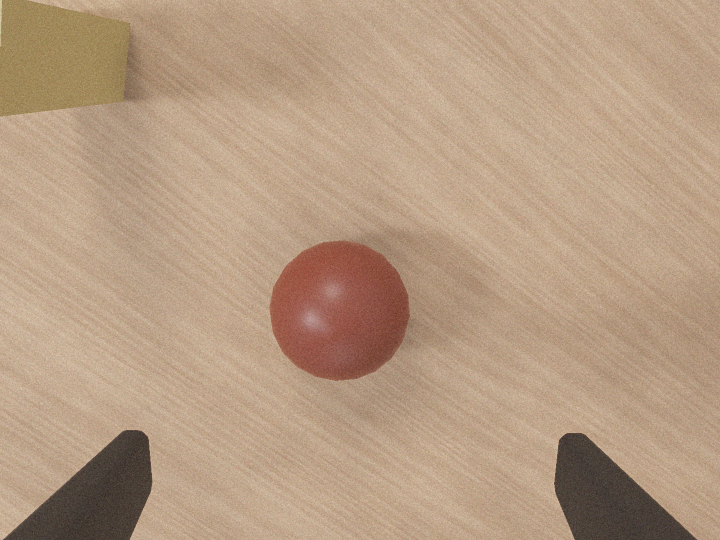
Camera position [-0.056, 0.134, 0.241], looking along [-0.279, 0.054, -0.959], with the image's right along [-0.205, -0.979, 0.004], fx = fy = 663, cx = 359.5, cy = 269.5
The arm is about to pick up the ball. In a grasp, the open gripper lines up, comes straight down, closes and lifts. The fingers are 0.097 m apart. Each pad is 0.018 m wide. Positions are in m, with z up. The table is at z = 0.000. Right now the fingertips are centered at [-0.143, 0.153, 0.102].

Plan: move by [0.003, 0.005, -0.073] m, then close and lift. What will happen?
It's held firmly, and lifts cleanly.
